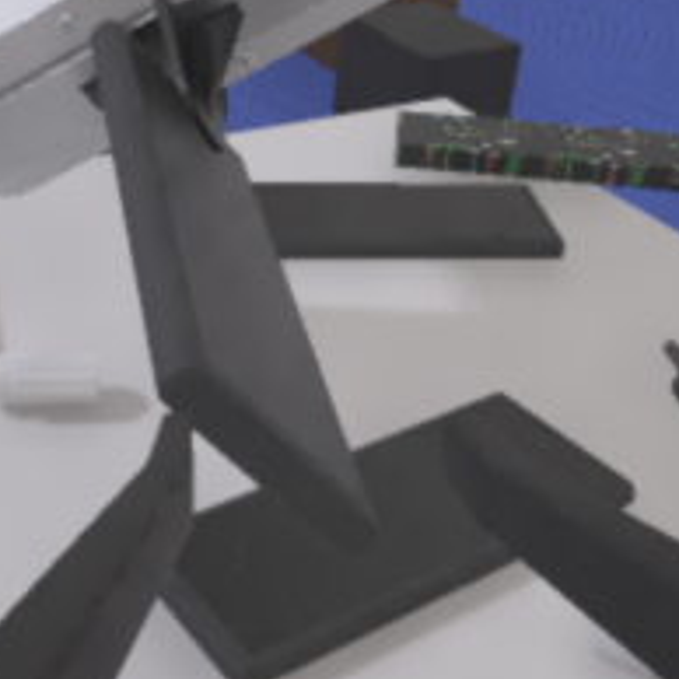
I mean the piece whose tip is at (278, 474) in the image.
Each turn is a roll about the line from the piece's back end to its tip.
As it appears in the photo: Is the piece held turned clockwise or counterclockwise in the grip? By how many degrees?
Counterclockwise, 9°
